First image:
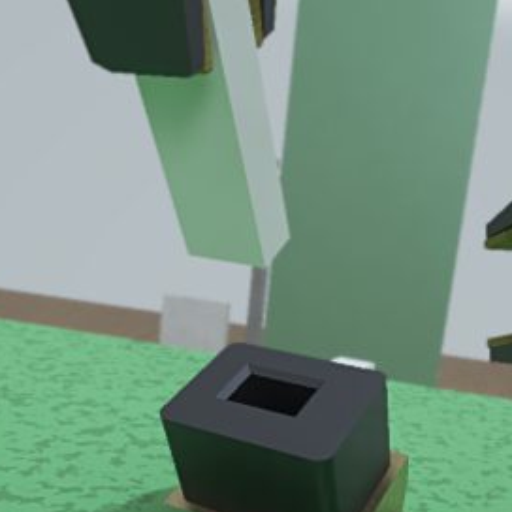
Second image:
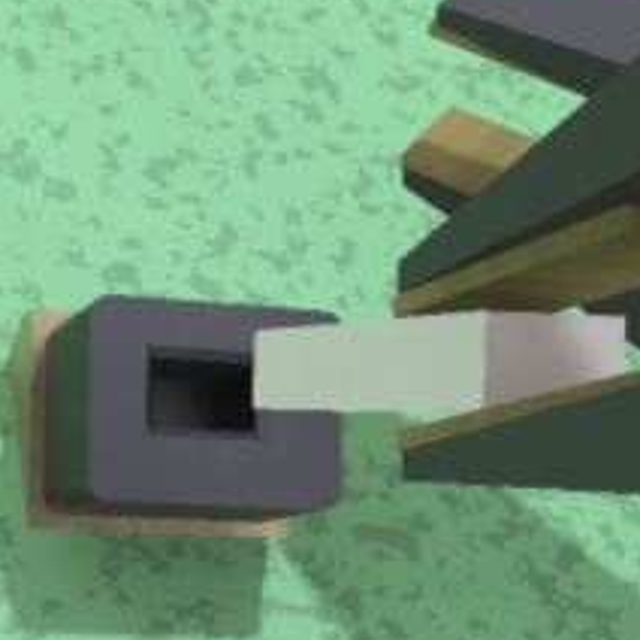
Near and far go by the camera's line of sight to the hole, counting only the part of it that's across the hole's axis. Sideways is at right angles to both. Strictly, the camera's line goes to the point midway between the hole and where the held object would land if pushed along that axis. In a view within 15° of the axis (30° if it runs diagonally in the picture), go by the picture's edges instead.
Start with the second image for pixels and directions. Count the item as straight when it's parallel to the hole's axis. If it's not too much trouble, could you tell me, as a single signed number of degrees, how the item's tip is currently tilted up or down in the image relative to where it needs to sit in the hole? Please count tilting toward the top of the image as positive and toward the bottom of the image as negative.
+9°
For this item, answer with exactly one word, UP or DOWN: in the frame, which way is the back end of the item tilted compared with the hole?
DOWN
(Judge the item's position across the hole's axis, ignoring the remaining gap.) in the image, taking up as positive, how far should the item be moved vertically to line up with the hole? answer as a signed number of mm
+2 mm
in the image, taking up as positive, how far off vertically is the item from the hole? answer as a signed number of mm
-2 mm
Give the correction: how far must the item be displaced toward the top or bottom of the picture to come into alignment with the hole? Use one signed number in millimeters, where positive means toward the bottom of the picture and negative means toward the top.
-2 mm
